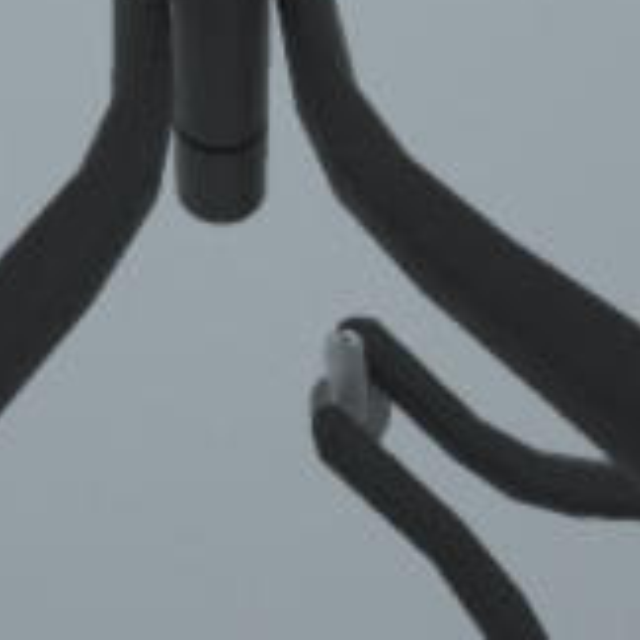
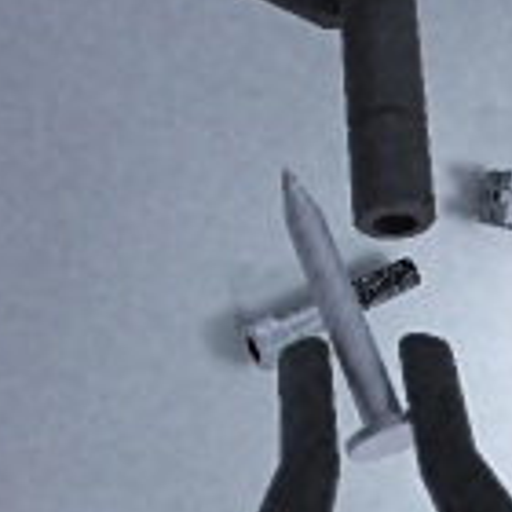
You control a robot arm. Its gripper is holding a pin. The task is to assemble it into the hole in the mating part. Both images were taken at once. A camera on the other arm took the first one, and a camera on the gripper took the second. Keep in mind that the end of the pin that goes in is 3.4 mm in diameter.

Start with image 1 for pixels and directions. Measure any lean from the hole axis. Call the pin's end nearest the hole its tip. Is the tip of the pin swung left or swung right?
It's swung left.

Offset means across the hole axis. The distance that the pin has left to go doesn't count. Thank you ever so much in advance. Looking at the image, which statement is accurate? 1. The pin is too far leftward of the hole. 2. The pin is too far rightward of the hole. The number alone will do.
2

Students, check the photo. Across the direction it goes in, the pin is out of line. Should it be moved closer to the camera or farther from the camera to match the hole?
Farther

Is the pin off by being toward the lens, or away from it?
Toward the lens, 13 mm.

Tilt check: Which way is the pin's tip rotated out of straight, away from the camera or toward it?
The tip is rotated 16.9° toward the camera.

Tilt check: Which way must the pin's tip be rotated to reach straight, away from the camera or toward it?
The tip must be rotated 16.9° away from the camera.
